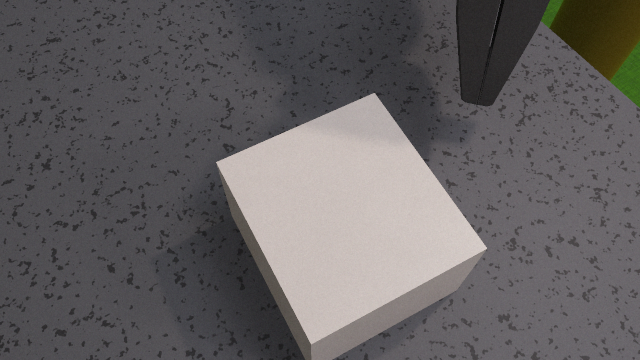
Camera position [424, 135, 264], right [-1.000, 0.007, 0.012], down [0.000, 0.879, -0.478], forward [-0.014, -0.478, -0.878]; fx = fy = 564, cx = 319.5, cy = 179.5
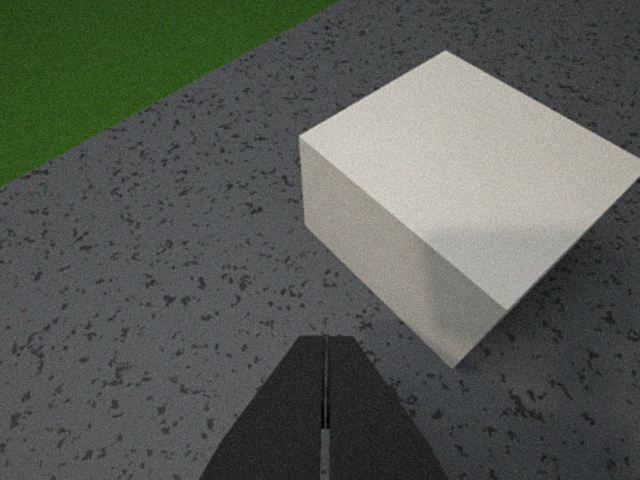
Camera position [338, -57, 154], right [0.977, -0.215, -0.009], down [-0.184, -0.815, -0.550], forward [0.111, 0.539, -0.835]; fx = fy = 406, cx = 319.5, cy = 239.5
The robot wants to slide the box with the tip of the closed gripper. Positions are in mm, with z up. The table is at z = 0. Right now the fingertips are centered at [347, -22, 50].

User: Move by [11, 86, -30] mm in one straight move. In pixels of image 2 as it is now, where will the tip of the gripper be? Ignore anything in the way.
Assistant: [307, 176]

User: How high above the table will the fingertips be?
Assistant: 20 mm

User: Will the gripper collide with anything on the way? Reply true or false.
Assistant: true

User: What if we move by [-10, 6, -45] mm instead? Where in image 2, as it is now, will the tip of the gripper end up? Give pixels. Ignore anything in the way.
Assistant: [295, 375]

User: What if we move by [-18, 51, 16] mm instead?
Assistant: [226, 172]

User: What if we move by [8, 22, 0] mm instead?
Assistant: [337, 267]

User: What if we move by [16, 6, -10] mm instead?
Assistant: [373, 325]
